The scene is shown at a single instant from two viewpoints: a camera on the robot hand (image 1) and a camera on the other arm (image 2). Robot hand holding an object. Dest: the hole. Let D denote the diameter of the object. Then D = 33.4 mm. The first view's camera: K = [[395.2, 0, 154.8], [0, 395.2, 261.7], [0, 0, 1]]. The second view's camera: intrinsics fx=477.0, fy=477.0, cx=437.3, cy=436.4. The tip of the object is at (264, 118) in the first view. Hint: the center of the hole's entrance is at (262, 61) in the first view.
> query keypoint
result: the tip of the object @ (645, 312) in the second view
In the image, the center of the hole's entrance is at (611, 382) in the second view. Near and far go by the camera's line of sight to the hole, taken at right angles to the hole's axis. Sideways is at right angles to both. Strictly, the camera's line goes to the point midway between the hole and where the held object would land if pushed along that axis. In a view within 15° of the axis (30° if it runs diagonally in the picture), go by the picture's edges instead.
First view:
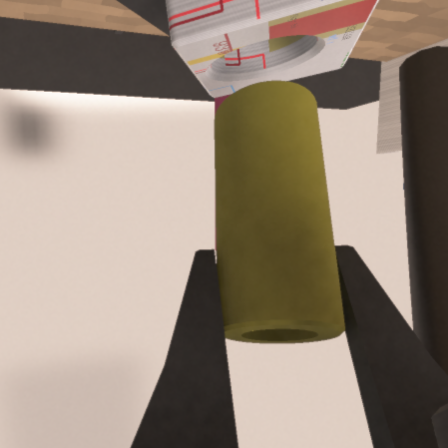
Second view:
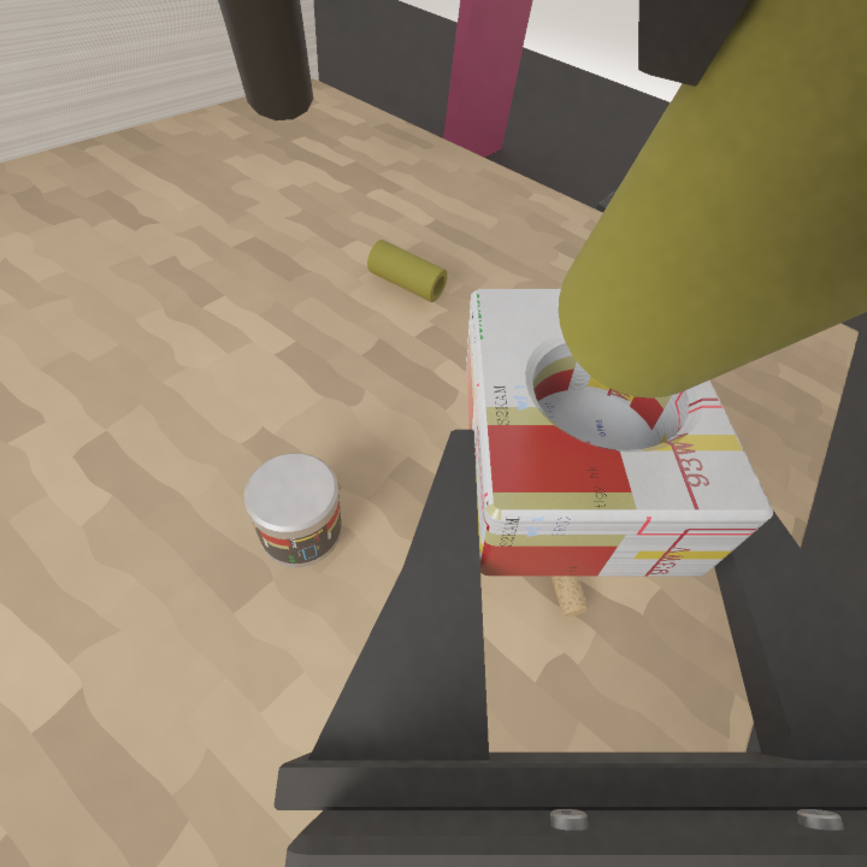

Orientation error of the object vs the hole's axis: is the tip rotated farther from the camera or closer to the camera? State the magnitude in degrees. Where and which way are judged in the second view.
26° farther

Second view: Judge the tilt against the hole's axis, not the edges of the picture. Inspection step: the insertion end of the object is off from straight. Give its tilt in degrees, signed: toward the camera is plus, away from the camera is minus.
-26°

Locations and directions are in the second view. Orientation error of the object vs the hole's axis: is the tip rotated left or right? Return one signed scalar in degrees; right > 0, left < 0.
-15

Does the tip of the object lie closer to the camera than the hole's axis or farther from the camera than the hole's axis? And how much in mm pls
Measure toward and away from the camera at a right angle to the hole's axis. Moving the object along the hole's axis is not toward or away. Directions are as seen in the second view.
2.0 mm farther

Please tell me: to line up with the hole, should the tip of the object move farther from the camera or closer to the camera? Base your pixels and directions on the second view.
closer
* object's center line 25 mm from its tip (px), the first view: (268, 183)
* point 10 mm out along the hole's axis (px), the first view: (266, 92)
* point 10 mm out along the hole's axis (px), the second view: (626, 347)
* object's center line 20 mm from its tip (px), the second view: (705, 259)
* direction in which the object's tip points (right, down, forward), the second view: [-0.02, 0.14, 0.99]
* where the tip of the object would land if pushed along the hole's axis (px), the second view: (617, 377)
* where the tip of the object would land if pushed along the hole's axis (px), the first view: (258, 63)

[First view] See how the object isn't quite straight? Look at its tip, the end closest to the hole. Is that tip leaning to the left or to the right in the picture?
Right

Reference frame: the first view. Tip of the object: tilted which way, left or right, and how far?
2° to the right
